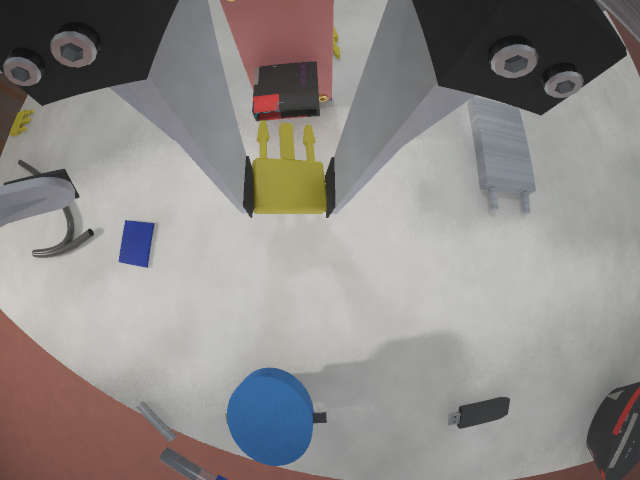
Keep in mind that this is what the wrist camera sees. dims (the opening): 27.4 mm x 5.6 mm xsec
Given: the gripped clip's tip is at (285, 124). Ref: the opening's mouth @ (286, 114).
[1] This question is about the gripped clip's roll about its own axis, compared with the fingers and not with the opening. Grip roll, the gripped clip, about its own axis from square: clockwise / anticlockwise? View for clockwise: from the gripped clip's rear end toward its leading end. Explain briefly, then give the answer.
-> Across its leading end, its midline runs from (259, 122) to (310, 127)
Square in the fingers, that would run from (259, 126) to (311, 123)
So it's rolled about 15° clockwise
=> clockwise
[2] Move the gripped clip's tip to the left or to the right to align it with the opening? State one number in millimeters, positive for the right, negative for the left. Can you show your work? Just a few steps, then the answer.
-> Leading end at (285, 124), opening at (286, 114)
Gap along the axis ≈ 5.7 mm
Pushed straight in, it lands at (285, 114)
Its miss has a component of 1.0 px to the left
Scale that way ≈ 2.21 px/mm
Offset = 1.0 / 2.21 = 0.5 mm
=> +0.5
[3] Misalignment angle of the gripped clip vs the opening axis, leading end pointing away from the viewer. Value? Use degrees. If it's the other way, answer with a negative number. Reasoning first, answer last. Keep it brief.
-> Leading end at (285, 124)
30 mm back along its center line: (289, 186)
If it were straight, that would be at (286, 187)
The difference has a component of 0.5 px toward the viewer
At about 0.8 px/mm, that's 0.5 / 0.8 = 0.6 mm
Its rear end leans asin(0.6 / 30) = 1° that way, so its leading end points away from the viewer
=> +1
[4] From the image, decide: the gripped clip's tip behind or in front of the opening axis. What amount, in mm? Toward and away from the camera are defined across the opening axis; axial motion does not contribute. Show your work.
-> Leading end at (285, 124), opening at (286, 114)
Gap along the axis ≈ 5.7 mm
Pushed straight in, it lands at (285, 114)
Its miss has a component of 0.3 px away from the viewer
Scale that way ≈ 1.19 px/mm
Offset = 0.3 / 1.19 = 0.3 mm
=> behind, 0.3 mm
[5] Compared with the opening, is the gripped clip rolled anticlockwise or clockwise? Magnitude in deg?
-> clockwise, 22 degrees
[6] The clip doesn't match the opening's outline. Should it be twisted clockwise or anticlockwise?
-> anticlockwise
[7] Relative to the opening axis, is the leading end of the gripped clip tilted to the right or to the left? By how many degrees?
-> left, 2 degrees
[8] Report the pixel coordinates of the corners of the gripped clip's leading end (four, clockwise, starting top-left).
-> (260, 120), (311, 124), (308, 129), (258, 125)
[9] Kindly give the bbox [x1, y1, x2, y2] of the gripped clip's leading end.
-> [258, 120, 311, 129]
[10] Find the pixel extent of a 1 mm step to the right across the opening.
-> 2.2
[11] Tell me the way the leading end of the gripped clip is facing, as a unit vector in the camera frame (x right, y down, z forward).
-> [-0.09, -0.98, 0.16]
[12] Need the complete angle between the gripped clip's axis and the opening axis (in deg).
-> 3 degrees
